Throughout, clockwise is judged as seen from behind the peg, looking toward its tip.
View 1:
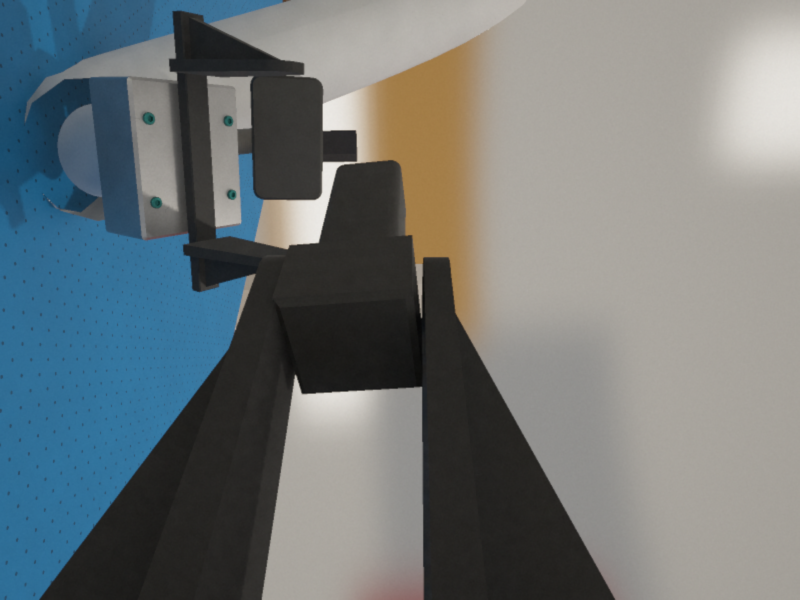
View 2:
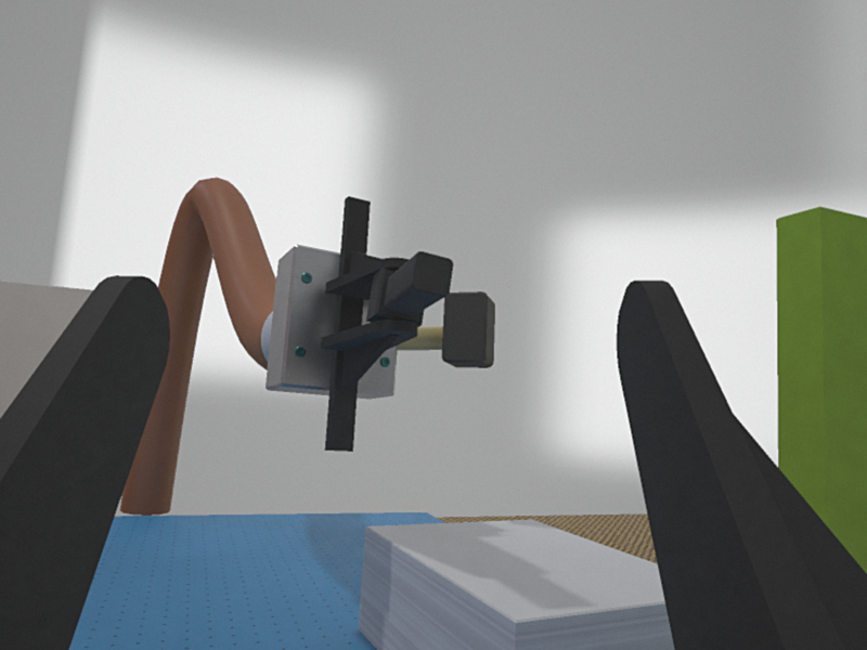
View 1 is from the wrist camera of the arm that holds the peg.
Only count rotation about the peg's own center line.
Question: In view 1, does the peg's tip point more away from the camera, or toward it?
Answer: Away
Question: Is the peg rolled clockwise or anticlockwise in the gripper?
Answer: Anticlockwise
